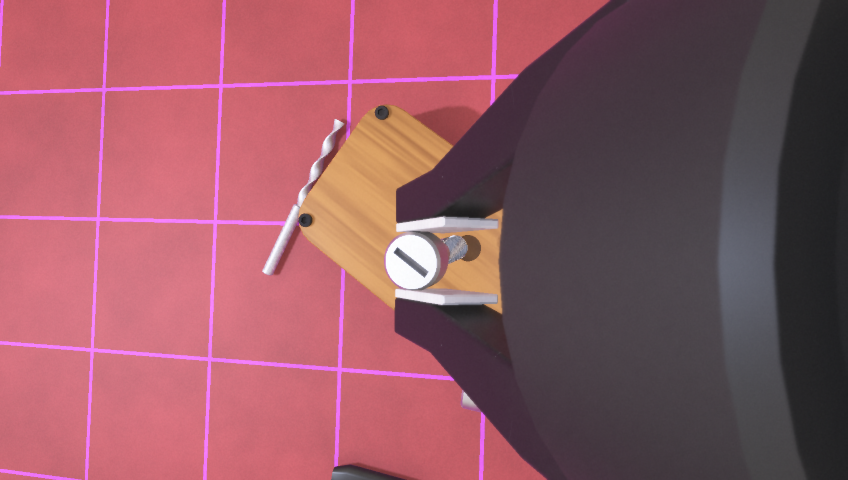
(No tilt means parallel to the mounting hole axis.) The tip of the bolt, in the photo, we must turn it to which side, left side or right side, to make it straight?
left
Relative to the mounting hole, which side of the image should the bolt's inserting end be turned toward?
Left
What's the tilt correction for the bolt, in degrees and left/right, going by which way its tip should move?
5.8° left
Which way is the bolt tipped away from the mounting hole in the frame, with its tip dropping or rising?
rising
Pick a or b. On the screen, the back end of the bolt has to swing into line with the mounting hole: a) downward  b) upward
b
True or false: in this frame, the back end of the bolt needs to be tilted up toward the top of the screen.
True
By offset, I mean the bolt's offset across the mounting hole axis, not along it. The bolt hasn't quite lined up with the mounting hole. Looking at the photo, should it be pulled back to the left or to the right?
It should be pulled back to the right.
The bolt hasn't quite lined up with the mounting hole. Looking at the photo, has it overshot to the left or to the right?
It has overshot to the left.
